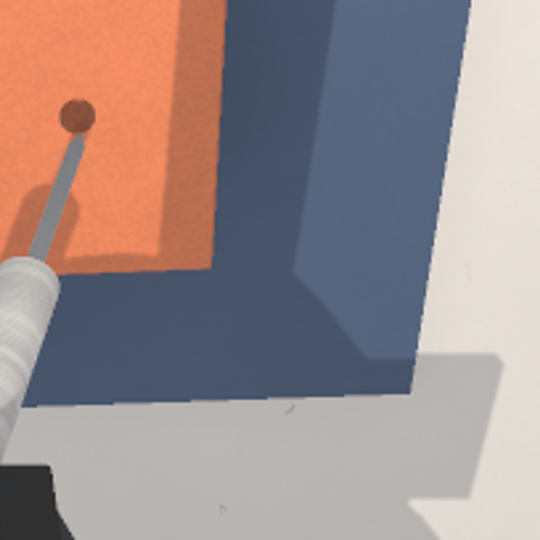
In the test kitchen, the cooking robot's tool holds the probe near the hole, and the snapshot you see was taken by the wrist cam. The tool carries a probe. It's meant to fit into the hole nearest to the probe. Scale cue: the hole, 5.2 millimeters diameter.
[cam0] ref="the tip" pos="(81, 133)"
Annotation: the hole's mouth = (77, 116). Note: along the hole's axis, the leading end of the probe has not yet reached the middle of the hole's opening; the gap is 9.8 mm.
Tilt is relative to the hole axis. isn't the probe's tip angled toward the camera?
yes
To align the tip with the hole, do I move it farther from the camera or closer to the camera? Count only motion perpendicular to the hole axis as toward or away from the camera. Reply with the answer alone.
Farther
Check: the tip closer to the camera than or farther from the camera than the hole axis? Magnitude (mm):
Closer, 1.6 mm
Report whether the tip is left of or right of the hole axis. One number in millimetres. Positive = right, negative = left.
0.3
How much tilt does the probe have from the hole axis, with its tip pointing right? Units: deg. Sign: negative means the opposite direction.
15.0
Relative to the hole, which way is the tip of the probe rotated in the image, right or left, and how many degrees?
Right, 15.0 degrees
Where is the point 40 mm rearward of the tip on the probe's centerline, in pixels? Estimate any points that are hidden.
(13, 320)
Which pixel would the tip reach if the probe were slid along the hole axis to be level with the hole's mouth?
(78, 105)
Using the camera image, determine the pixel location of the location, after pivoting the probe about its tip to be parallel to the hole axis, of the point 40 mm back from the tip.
(96, 273)
